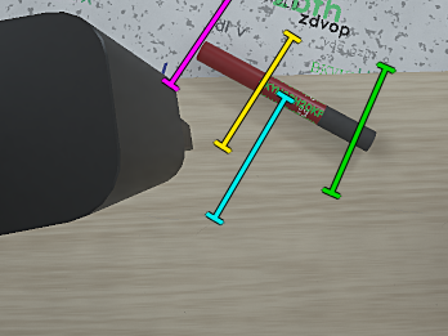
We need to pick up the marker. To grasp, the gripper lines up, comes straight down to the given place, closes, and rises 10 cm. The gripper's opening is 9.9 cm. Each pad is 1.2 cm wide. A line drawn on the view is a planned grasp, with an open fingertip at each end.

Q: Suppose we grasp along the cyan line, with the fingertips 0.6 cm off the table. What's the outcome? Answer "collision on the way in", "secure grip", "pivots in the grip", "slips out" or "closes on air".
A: collision on the way in
